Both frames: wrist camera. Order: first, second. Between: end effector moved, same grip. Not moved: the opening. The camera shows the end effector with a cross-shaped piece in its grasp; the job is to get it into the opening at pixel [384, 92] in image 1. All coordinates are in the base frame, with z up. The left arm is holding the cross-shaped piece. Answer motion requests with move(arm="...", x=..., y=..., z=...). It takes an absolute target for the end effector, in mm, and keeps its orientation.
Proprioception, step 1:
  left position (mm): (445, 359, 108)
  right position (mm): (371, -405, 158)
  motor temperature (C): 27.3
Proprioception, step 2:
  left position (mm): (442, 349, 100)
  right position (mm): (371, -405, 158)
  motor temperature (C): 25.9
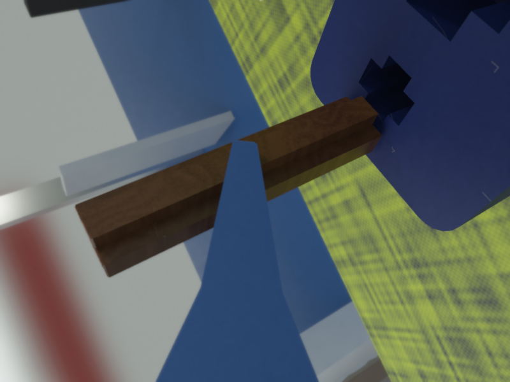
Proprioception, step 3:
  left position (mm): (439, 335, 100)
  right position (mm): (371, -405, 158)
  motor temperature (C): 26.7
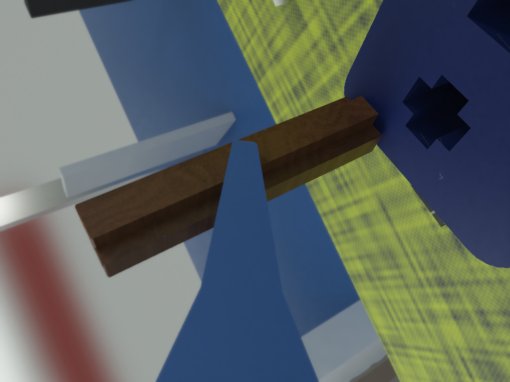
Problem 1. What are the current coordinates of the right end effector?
(371, -405, 158)
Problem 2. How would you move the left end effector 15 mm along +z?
move(arm="left", x=439, y=335, z=115)
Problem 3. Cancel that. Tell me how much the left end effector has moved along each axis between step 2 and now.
(-3, -14, 0)
